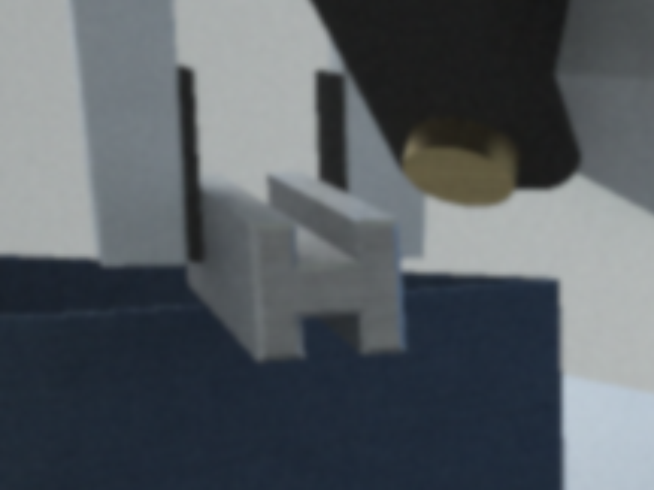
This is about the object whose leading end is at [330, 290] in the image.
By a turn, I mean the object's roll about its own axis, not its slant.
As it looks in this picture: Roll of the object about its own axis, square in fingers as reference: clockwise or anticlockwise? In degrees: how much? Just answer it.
Anticlockwise, 1°
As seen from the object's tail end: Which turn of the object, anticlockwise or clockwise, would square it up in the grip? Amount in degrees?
Anticlockwise, 1°
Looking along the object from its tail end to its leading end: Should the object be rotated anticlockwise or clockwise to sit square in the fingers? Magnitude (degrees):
Anticlockwise, 1°
